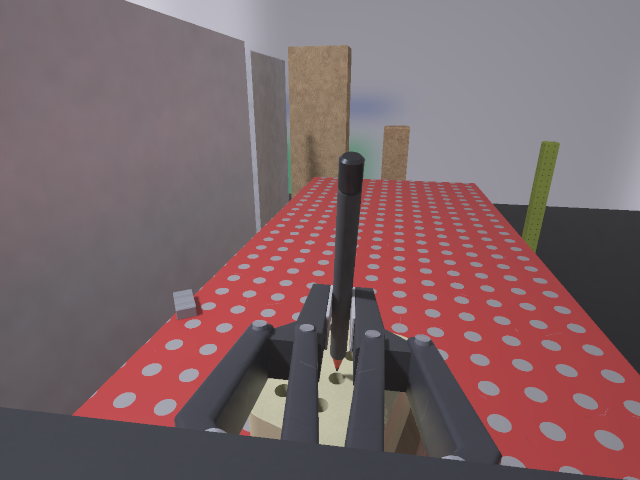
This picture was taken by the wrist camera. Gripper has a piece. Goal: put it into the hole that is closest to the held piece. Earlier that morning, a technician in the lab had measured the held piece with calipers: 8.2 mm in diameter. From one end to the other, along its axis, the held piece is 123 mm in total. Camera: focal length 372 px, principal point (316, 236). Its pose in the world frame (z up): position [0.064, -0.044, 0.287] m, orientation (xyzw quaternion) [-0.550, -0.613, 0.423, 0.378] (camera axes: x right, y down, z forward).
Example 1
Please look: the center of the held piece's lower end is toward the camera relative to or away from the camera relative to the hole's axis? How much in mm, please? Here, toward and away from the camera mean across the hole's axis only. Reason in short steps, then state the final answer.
Bottom at (336, 370), hole at (337, 378)
Gap along the axis ≈ 2.8 mm
Pushed straight in, it lands at (336, 375)
Its miss has a component of 3.2 px away from the camera
Scale that way ≈ 1.36 px/mm
Offset = 3.2 / 1.36 = 2.4 mm
Answer: away, 2.4 mm
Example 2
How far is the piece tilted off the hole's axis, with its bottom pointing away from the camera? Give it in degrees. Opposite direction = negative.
18
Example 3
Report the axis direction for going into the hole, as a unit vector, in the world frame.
[0.00, 0.00, -1.00]
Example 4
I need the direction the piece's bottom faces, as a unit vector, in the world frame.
[-0.31, -0.04, -0.95]
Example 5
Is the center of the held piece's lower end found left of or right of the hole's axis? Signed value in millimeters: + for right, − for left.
-0.2
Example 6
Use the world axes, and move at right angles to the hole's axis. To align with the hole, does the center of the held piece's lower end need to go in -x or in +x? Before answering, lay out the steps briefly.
Move right ≈ 0.2 mm, along [-0.04, 1.00, 0.00]
Move away from the camera ≈ -2.3 mm, along [-1.00, -0.04, 0.00]
x: 0.2 × -0.04 + -2.3 × -1.0 = 2.3 mm
Answer: +x
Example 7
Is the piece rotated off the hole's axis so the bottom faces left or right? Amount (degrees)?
left, 2°
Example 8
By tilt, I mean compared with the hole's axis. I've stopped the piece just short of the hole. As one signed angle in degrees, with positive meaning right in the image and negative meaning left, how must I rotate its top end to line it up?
-2°
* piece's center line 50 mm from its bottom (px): (341, 307)
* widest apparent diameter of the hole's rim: 17 px
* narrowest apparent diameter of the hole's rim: 12 px
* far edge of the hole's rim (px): (337, 372)
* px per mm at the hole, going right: 1.9
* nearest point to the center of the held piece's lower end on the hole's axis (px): (337, 373)
